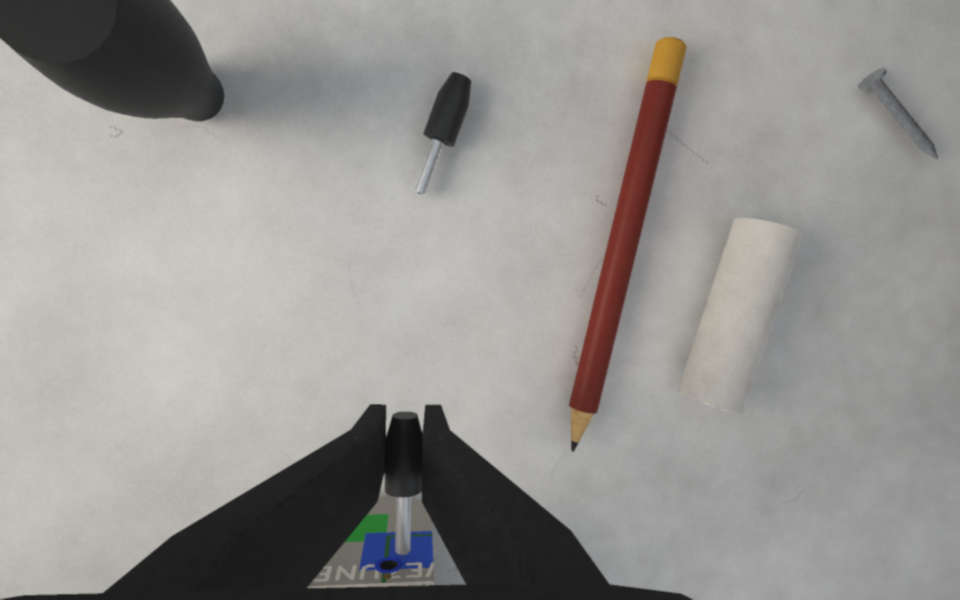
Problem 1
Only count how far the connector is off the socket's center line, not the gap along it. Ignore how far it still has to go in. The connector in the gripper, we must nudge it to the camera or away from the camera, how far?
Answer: To the camera, 2.2 mm.
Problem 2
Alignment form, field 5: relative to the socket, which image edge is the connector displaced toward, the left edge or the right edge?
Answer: Right edge
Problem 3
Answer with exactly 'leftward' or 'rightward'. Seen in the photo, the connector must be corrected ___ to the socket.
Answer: leftward
